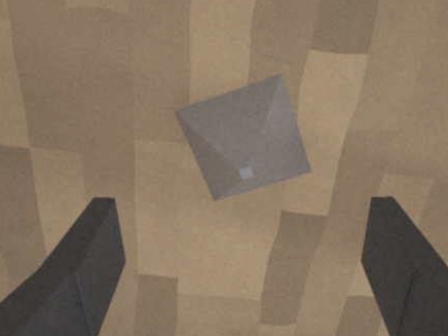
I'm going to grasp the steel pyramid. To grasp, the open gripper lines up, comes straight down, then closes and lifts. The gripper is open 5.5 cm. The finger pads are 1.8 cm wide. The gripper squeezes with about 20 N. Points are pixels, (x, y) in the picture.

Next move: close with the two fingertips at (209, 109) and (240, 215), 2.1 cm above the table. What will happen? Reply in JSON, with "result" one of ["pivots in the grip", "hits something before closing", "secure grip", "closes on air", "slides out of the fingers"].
{"result": "slides out of the fingers"}
